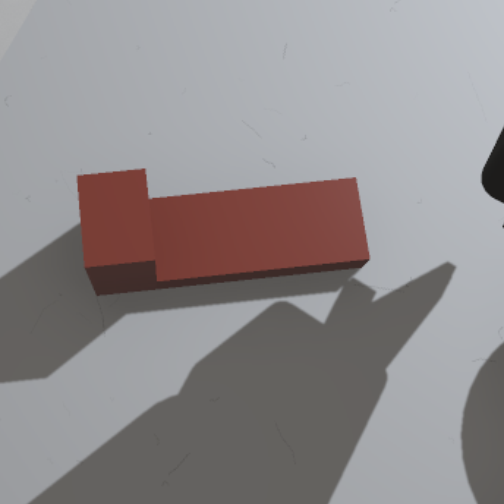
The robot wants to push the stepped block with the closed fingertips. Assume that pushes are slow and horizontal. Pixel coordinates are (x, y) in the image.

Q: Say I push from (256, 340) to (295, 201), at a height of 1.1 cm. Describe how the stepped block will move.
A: It slides, and turns counterclockwise by about 30° (seen from above).
